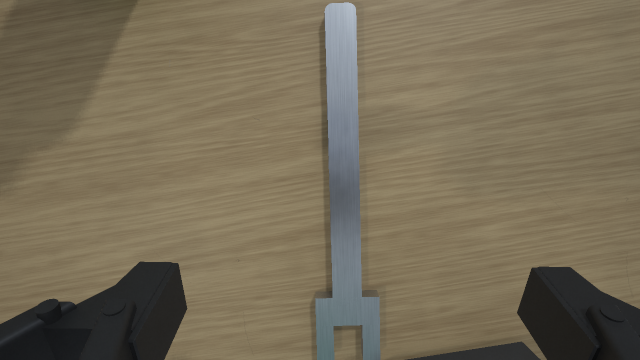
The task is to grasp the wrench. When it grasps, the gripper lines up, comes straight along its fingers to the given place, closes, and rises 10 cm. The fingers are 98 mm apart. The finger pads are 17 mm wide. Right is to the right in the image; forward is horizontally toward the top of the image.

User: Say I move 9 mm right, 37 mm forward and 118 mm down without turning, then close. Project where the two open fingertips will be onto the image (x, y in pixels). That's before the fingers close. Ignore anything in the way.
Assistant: (269, 151) and (431, 153)

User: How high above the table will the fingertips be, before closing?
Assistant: 7 mm

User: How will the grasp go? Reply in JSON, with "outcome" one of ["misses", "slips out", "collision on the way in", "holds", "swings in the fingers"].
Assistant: {"outcome": "holds"}
